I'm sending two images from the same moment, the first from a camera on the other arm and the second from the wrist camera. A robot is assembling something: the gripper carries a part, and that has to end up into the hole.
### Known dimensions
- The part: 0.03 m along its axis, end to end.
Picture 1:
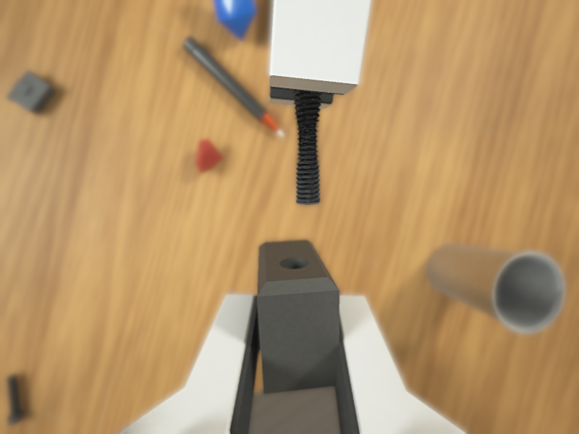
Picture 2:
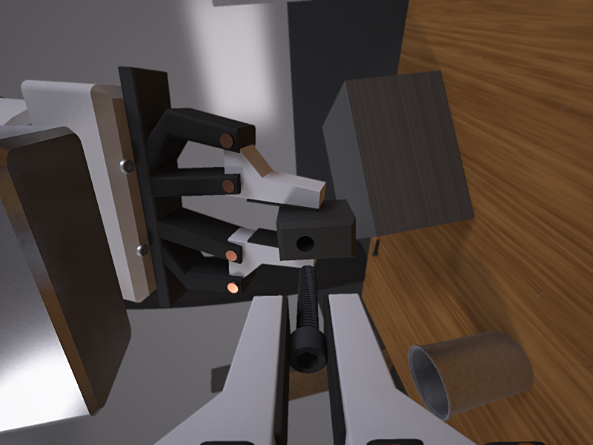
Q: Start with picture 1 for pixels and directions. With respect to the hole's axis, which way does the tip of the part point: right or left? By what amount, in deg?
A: 1° left
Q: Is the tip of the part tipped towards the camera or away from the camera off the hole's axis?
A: away
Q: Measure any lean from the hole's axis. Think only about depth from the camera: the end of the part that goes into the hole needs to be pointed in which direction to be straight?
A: Toward the camera
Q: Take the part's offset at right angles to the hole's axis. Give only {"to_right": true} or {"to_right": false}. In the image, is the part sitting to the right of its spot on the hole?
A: {"to_right": true}
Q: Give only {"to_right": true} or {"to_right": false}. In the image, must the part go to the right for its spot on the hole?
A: {"to_right": false}
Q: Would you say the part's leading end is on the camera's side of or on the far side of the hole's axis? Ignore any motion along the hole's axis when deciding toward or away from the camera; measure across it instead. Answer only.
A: far side
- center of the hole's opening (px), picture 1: [294, 262]
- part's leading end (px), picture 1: [308, 202]
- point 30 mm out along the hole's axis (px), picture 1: [289, 99]
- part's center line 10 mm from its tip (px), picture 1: [307, 147]
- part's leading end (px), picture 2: [307, 272]
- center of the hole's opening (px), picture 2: [305, 244]
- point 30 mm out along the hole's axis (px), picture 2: [308, 304]
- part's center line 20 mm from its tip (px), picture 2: [307, 321]
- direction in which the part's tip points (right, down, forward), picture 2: [0.04, -0.38, 0.92]
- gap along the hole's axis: 11.8 mm
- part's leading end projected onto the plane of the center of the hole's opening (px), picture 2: [306, 252]
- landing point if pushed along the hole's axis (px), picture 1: [309, 261]
